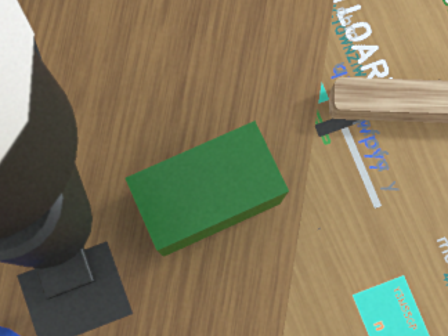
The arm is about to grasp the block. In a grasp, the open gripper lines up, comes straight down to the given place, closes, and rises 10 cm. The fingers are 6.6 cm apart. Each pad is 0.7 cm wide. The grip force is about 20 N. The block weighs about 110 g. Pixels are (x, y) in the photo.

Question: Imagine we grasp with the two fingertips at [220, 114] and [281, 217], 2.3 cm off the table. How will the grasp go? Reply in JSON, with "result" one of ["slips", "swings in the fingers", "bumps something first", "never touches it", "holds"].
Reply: {"result": "holds"}
